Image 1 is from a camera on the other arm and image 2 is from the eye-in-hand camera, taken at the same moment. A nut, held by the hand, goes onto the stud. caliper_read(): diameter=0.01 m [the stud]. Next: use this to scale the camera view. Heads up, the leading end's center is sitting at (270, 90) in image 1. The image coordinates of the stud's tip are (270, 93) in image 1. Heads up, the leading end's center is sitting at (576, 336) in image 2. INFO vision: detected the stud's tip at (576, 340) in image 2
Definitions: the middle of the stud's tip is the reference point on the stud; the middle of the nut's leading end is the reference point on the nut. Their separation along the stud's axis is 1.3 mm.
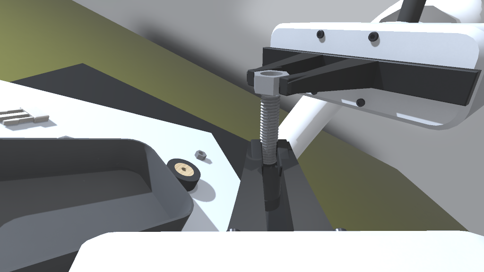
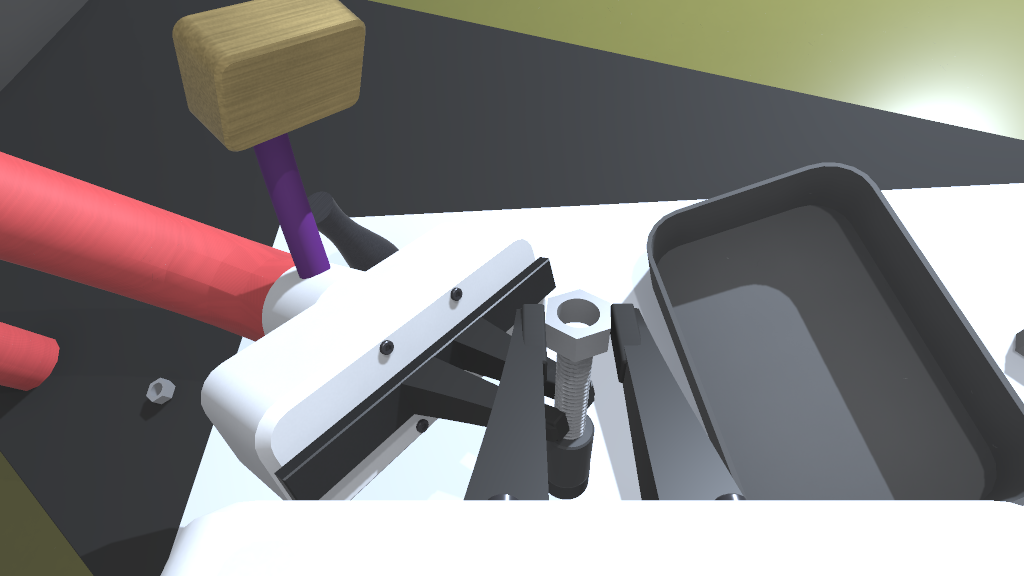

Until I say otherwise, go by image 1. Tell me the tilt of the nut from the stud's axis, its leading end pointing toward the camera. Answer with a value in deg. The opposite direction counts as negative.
0.0
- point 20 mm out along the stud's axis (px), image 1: (272, 51)
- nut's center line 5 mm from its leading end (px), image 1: (271, 80)
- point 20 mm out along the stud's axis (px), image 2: (580, 281)
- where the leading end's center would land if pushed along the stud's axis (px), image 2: (576, 340)
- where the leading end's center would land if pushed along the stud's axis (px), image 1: (270, 93)
